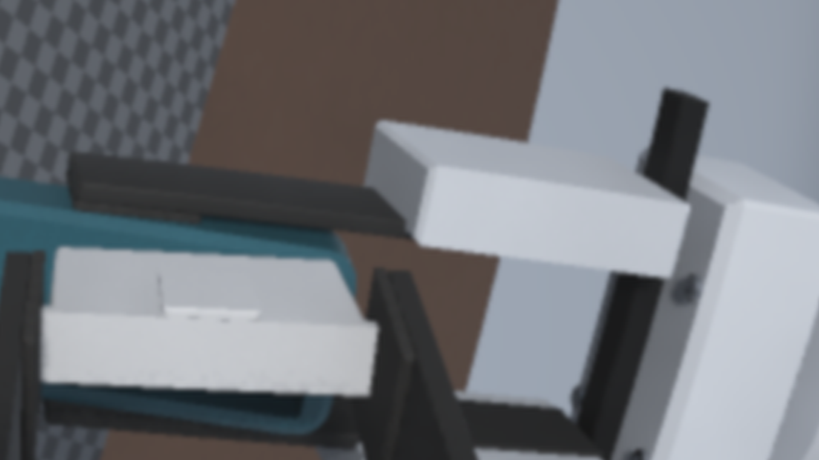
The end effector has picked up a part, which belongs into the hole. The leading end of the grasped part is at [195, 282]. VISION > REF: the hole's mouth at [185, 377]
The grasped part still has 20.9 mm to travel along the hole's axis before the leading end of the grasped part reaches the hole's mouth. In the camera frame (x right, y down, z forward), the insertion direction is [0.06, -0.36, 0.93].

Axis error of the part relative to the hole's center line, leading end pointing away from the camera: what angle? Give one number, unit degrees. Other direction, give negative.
-1
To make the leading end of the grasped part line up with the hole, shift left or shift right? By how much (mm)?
left, 1.8 mm
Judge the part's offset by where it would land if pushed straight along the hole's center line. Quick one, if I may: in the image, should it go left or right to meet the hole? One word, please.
left
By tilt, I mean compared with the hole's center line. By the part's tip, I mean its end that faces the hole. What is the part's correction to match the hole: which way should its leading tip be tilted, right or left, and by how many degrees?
Right, 3 degrees
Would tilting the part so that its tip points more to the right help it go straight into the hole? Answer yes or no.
yes
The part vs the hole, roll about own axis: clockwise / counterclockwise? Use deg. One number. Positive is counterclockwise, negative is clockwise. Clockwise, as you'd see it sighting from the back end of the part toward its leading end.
5
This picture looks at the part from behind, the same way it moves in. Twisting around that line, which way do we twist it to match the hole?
Clockwise.
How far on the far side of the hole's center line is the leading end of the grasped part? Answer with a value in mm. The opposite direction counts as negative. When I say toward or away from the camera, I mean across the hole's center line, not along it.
-23.2
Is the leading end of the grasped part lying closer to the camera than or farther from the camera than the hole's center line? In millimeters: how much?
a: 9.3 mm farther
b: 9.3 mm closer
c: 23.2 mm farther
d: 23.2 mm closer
d
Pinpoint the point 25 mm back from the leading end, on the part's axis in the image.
[207, 349]
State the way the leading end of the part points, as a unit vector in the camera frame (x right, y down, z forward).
[0.01, -0.36, 0.93]
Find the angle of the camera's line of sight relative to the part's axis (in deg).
19°
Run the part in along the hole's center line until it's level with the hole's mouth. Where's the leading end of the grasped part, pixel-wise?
[193, 239]
